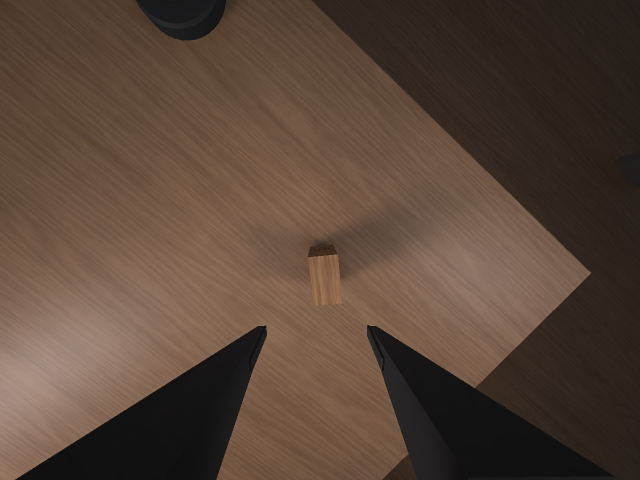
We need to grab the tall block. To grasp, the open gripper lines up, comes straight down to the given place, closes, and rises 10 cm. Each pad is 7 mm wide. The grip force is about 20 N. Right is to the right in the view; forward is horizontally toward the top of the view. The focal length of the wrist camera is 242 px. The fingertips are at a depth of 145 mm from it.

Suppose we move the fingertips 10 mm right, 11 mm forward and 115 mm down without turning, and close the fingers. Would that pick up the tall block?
Yes
